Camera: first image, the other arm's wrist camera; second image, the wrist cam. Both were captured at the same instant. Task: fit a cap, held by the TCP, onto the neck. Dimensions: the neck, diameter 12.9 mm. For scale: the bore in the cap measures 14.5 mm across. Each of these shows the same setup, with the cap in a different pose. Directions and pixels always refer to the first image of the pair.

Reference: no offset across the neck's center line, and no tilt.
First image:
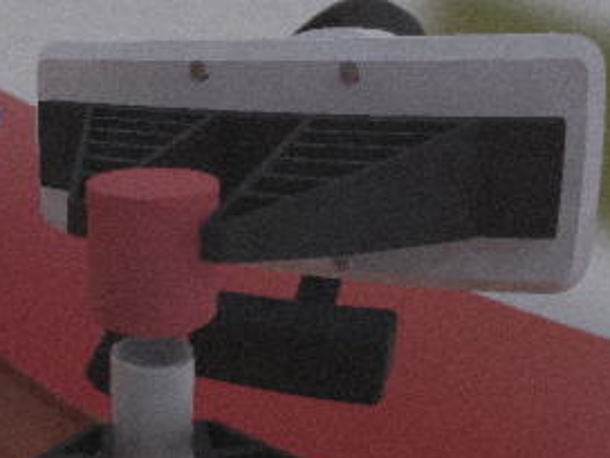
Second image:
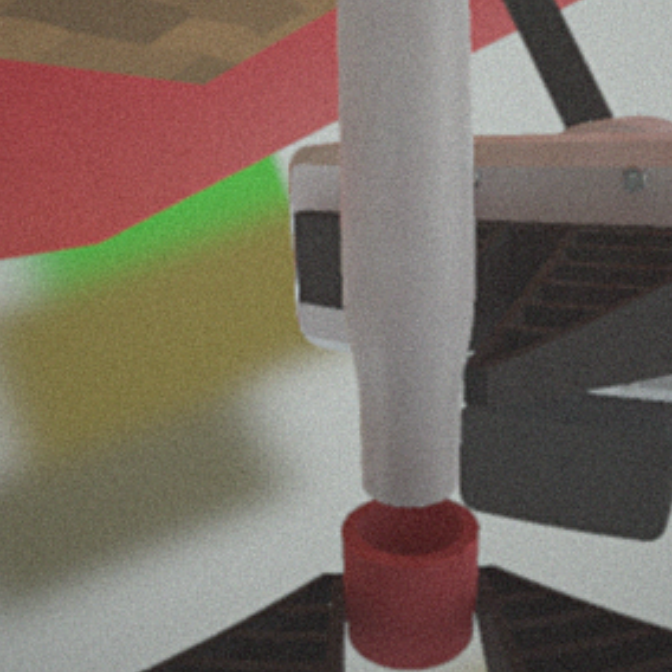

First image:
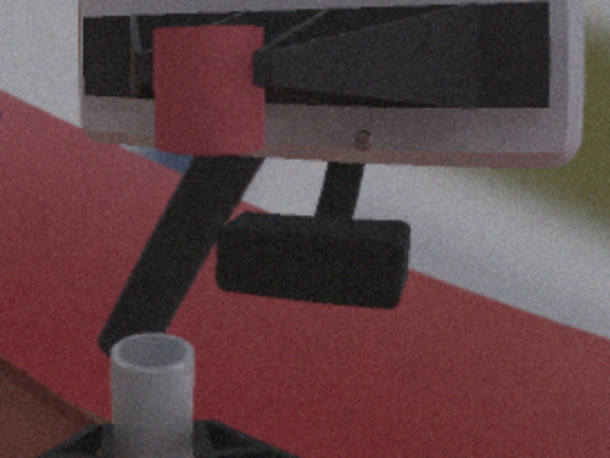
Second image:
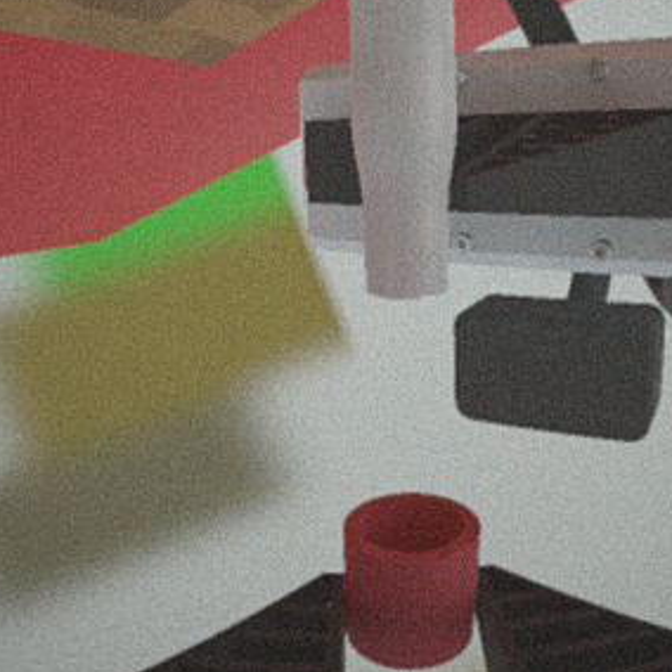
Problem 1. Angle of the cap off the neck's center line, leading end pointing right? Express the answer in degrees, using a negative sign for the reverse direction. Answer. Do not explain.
+0.2

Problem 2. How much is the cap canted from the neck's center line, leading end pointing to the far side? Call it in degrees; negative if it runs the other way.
-1.8
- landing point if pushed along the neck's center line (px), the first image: (207, 302)

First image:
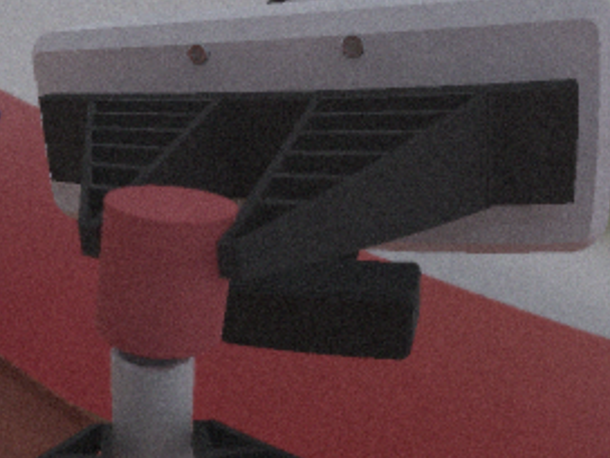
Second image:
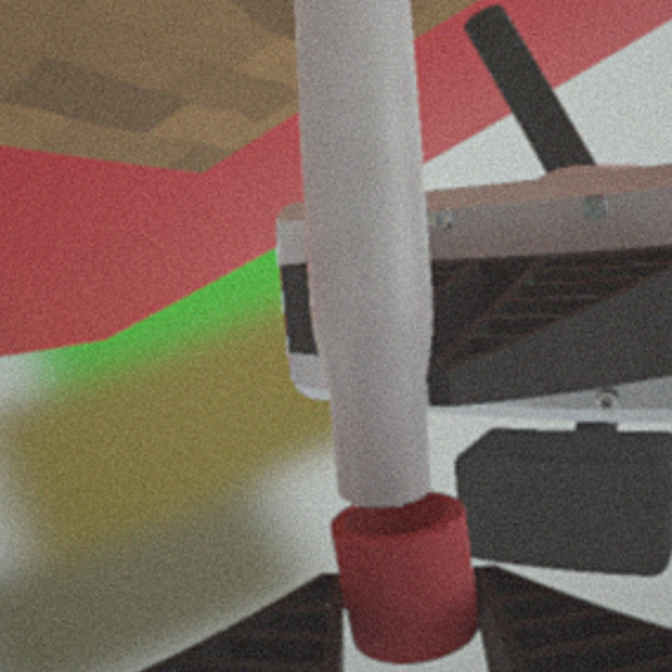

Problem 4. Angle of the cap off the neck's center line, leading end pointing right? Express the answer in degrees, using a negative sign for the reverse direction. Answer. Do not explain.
-5.4

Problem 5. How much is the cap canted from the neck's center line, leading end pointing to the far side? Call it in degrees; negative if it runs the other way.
+0.1
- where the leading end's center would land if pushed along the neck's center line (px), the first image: (157, 355)

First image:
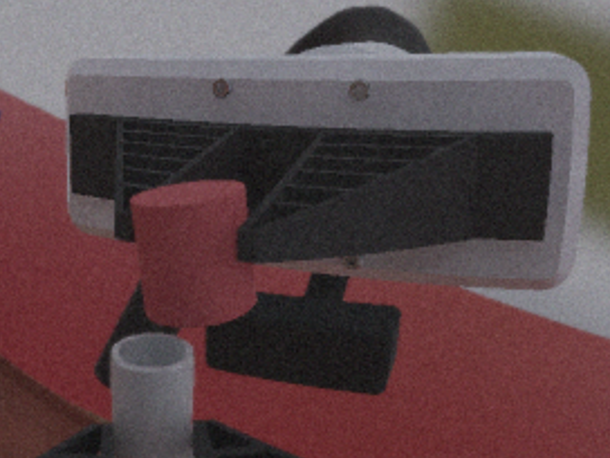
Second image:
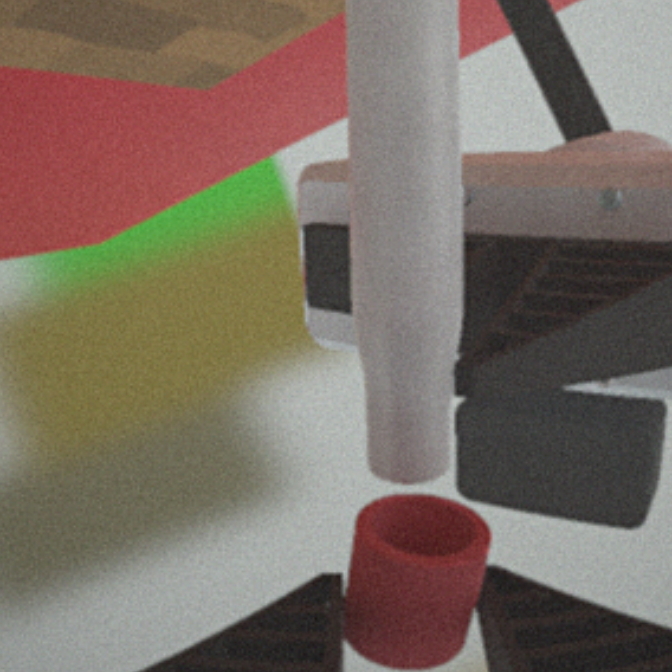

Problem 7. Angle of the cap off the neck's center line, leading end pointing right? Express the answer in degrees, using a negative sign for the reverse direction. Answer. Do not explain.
+7.1

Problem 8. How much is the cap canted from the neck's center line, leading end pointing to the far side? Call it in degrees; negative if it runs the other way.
-3.5
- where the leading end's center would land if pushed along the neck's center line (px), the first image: (200, 318)
